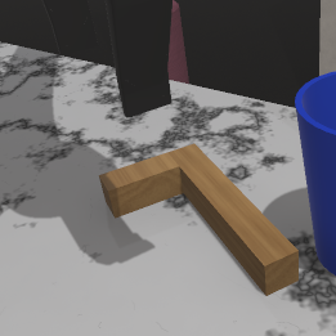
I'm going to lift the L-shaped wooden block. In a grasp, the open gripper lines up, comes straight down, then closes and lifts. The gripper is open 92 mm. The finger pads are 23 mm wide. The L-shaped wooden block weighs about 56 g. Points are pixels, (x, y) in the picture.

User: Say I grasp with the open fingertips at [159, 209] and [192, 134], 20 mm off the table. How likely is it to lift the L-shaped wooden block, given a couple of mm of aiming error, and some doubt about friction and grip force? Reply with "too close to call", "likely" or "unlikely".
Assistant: likely
